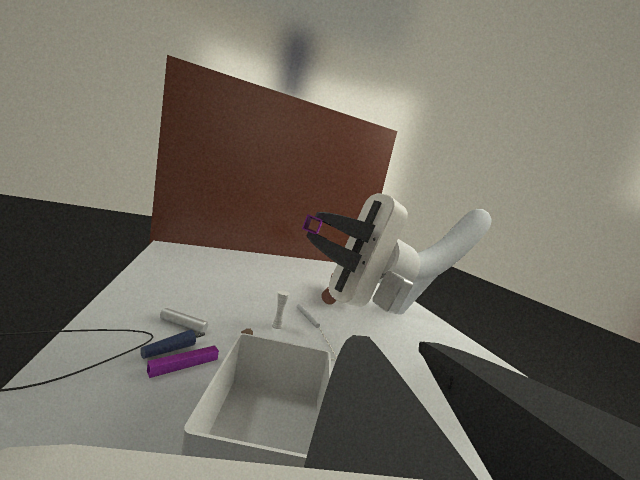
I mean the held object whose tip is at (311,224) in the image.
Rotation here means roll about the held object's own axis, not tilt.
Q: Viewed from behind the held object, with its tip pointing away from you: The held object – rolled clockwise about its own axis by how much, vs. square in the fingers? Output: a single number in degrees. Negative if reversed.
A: 3
